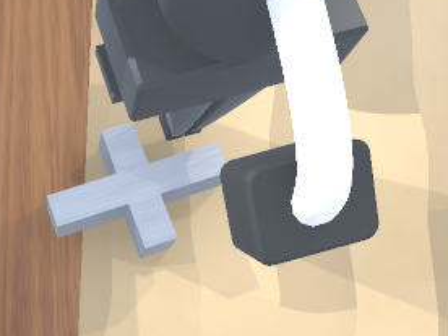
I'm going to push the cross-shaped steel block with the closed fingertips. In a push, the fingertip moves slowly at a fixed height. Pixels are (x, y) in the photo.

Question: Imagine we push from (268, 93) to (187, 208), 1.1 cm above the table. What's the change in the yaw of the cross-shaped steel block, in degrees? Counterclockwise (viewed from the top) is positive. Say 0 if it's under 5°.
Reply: -27

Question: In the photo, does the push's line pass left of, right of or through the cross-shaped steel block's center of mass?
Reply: Right of it

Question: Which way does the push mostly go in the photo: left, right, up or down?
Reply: down
